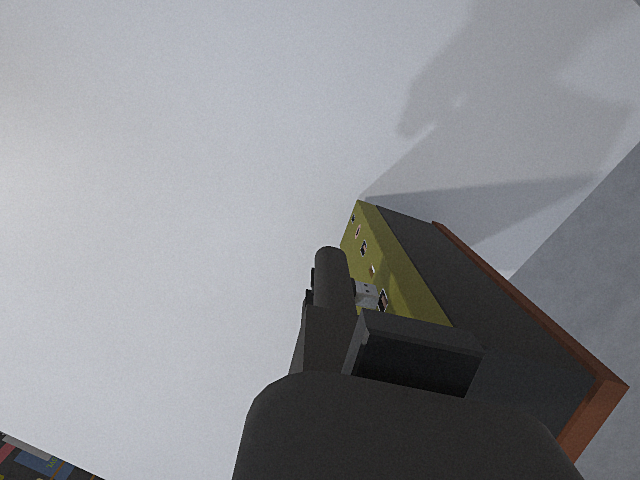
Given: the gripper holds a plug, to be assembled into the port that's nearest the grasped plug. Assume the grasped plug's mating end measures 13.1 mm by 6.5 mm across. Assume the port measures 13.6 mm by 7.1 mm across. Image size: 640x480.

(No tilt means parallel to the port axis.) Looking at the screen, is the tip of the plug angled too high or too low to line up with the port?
Too high
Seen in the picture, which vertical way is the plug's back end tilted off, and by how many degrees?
Down, 5°
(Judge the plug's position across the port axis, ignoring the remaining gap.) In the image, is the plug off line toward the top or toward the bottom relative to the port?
Toward the top
